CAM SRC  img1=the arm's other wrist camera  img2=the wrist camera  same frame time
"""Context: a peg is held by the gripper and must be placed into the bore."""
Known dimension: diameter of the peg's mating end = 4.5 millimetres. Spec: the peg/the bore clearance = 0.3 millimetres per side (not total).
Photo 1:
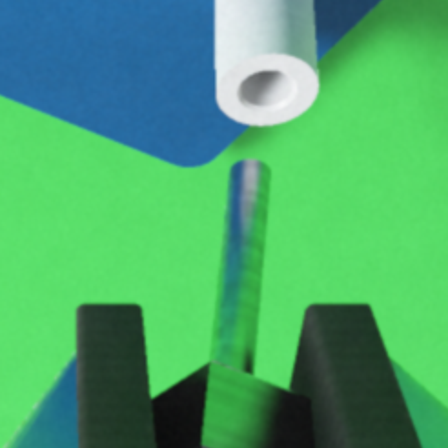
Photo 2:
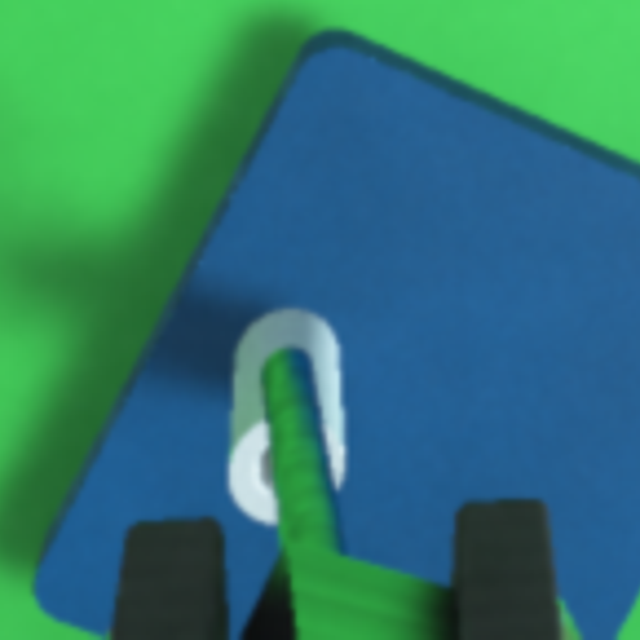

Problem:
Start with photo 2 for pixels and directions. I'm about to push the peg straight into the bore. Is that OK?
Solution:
No. Swing the peg's rear end 5.5 deg to the left, pivoting on its tip. Shift the peg 10.0 mm away from the viewer. Then slide it straight in.
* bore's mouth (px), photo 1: (266, 91)
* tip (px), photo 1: (250, 172)
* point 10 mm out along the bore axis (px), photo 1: (269, 173)
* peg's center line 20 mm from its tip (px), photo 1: (234, 334)
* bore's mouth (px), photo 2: (286, 469)
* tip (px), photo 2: (287, 372)
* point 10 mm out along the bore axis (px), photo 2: (286, 562)
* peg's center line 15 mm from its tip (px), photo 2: (307, 505)
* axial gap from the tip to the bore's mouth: 2.0 mm
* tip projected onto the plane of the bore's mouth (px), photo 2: (287, 356)
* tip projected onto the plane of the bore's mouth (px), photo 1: (249, 157)

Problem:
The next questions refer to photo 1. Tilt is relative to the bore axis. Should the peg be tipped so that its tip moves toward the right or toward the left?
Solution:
Its tip should move toward the left.

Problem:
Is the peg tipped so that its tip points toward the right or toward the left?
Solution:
Its tip points toward the right.
